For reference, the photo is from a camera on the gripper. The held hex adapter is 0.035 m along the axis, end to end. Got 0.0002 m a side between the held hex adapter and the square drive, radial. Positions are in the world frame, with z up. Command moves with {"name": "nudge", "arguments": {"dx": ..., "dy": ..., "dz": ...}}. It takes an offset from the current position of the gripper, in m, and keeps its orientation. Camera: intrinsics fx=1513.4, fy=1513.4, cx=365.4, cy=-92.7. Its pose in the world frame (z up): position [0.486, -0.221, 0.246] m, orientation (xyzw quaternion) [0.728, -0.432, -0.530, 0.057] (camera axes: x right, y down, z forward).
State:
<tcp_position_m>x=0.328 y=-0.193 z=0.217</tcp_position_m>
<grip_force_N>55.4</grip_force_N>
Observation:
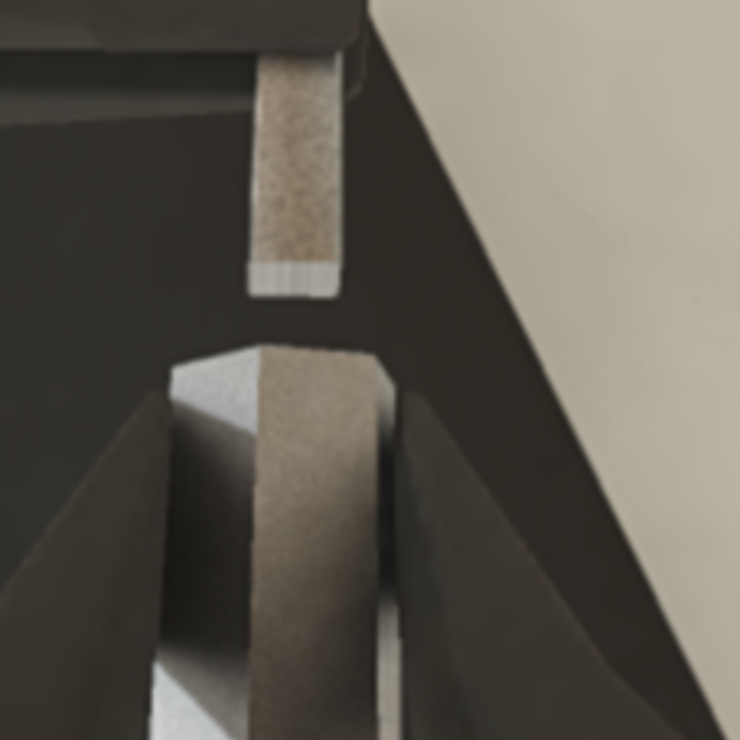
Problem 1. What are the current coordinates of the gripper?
x=0.328 y=-0.193 z=0.217
